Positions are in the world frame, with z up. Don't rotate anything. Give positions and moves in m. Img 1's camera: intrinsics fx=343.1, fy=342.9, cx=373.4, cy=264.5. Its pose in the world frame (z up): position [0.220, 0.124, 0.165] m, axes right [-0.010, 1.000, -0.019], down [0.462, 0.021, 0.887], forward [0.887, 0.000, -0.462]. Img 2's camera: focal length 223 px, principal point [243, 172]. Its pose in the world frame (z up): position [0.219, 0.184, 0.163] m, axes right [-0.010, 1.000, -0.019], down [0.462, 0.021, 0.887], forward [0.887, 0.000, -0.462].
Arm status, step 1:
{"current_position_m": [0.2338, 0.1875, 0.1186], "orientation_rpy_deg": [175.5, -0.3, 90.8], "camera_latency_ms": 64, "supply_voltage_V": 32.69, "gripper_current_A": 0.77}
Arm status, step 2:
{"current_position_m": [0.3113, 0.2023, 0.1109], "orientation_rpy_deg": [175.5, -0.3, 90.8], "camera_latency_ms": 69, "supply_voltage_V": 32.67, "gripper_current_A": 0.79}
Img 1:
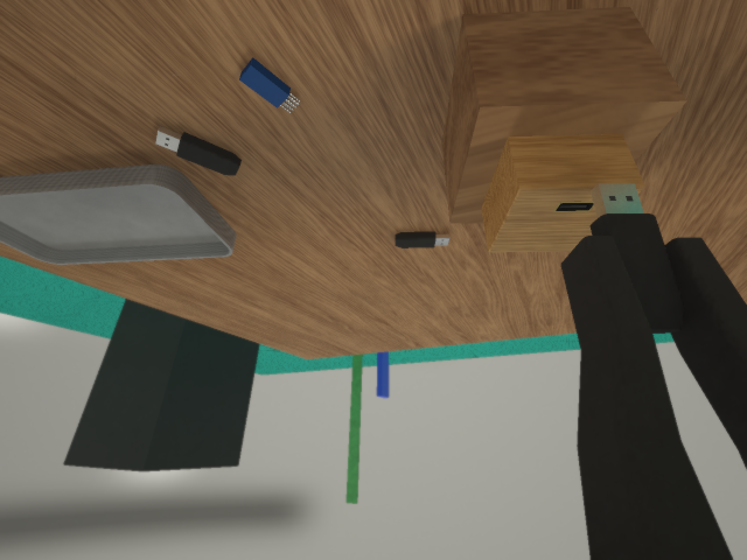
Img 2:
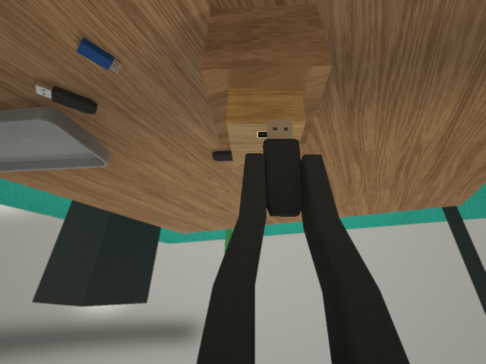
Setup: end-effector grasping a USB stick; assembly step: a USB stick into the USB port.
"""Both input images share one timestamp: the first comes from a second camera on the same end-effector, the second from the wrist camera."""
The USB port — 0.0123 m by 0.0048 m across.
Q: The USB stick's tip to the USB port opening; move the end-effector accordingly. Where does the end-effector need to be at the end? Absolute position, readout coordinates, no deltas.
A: [0.3264, 0.1989, 0.1076]
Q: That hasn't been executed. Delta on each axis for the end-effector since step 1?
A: [0.0775, 0.0148, -0.0077]
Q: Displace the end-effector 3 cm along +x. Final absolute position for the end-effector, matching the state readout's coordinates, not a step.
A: [0.3413, 0.2023, 0.1109]
